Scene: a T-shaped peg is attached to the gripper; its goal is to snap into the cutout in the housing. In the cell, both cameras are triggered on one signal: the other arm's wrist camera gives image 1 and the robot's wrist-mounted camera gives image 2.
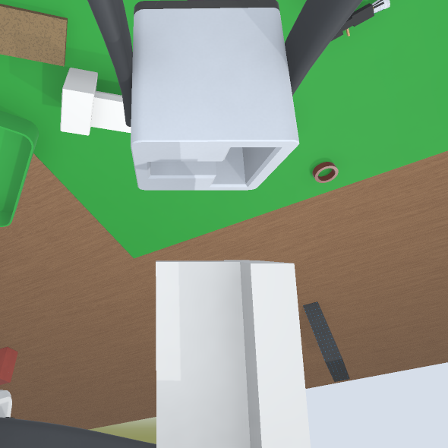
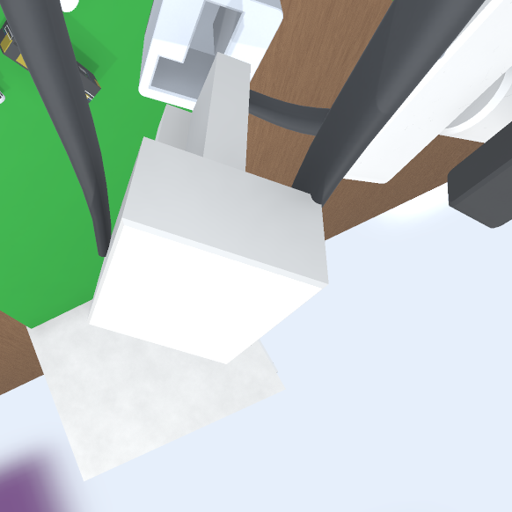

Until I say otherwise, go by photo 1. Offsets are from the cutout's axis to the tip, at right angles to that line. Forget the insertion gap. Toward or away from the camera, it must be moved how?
Away from the camera

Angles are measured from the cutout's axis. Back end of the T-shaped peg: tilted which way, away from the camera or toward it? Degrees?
Away from the camera, 6.1°

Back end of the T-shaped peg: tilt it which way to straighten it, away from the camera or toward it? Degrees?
Toward the camera, 6.1°

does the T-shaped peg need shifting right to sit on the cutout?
no
